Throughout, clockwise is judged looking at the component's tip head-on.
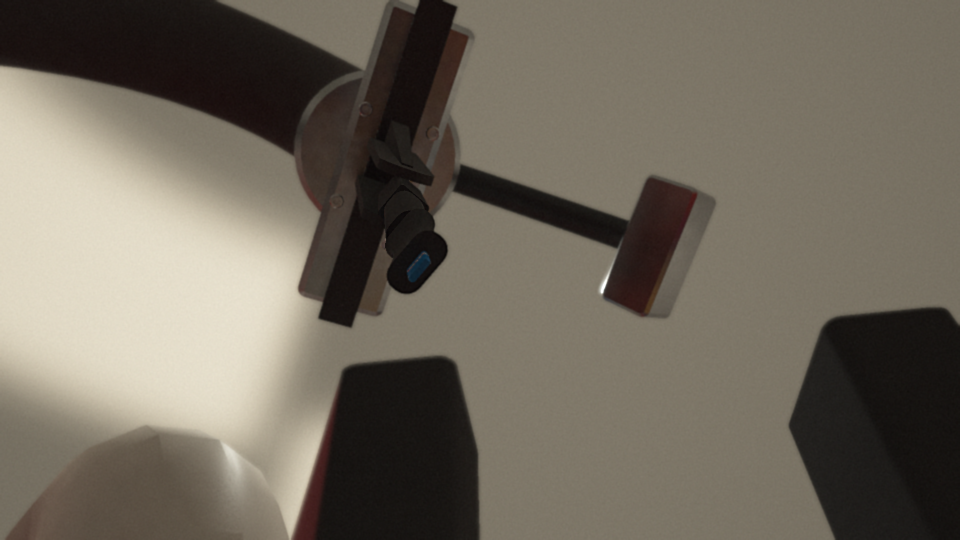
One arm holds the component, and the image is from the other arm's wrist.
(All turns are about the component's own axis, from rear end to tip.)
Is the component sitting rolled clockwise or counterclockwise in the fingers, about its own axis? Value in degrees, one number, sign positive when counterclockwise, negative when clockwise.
-22
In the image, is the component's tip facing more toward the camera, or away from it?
Toward
